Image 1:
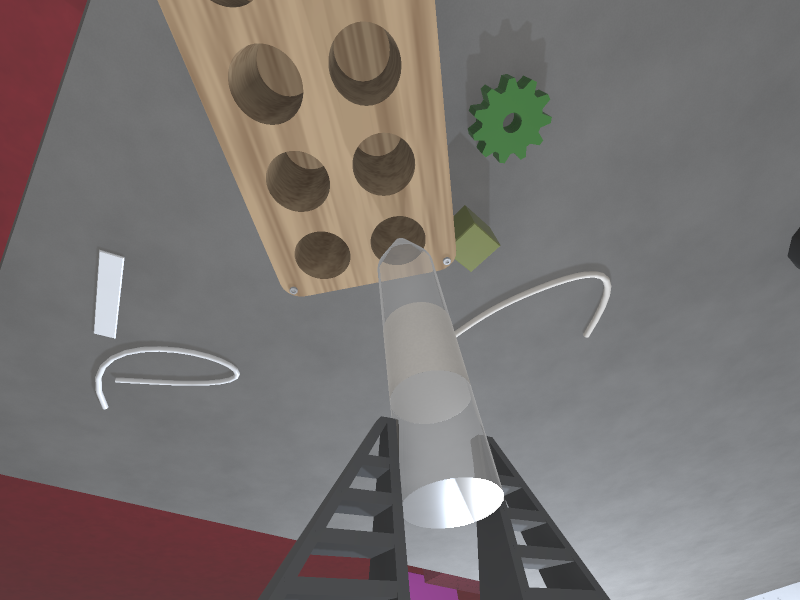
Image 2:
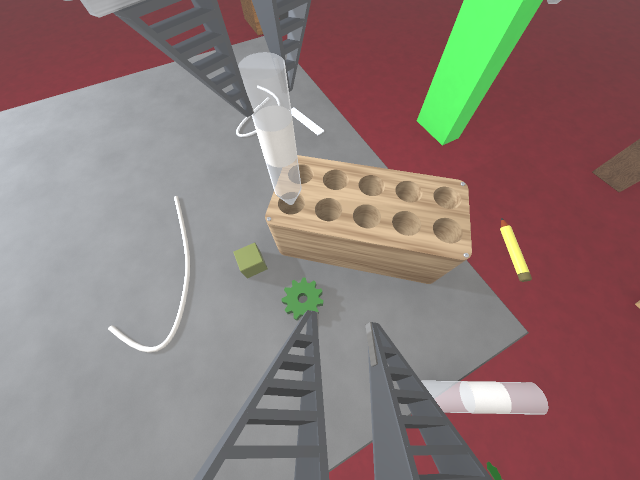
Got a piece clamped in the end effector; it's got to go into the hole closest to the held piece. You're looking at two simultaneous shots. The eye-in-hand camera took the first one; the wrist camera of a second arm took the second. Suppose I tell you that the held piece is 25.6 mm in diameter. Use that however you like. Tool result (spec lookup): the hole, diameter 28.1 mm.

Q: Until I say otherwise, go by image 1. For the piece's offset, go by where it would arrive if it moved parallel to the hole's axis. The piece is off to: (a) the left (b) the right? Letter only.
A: b
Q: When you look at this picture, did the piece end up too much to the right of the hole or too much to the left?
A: right
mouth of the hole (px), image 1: (398, 241)
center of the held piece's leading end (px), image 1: (400, 243)
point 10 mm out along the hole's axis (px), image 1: (400, 251)
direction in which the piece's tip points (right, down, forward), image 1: [-0.09, -0.61, 0.79]
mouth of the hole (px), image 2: (291, 202)
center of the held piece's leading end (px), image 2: (290, 202)
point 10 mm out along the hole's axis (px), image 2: (290, 197)
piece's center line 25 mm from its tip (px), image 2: (287, 186)
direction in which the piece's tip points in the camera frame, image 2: [0.02, 0.44, 0.90]
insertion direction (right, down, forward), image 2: [0.02, 0.44, 0.90]
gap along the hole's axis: 0.2 cm
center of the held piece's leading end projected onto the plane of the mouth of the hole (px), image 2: (291, 203)
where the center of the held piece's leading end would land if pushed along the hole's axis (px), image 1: (400, 241)
